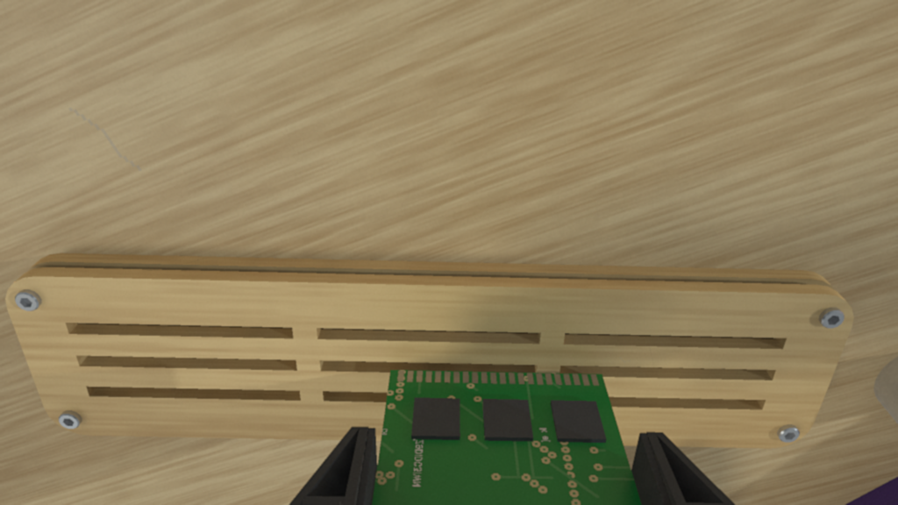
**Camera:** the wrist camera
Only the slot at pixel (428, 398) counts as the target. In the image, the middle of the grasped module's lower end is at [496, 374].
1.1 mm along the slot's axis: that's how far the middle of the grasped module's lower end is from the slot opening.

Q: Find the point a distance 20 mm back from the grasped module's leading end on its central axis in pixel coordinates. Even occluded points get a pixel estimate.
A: [501, 441]

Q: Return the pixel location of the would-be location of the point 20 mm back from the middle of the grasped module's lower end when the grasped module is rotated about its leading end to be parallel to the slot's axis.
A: [501, 441]

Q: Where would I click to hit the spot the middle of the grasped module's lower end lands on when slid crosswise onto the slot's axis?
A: [428, 401]

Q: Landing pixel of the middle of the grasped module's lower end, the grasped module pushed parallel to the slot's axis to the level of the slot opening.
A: [496, 370]

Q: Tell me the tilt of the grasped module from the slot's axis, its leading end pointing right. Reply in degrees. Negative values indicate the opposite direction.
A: 0

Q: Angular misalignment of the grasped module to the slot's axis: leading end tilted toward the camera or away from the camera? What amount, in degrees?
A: 0°

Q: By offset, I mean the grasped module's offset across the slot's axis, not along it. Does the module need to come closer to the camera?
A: No.

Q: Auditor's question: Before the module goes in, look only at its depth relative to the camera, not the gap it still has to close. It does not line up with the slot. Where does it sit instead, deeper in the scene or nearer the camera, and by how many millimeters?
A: Nearer the camera, 7.8 mm
